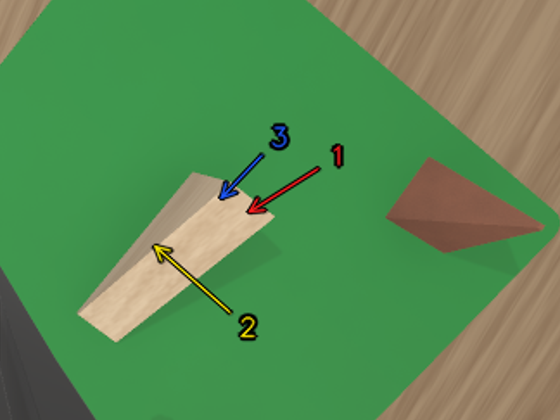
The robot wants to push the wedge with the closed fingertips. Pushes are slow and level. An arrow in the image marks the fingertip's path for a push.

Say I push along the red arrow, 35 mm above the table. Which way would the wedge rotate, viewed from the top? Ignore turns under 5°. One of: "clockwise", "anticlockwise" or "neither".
neither
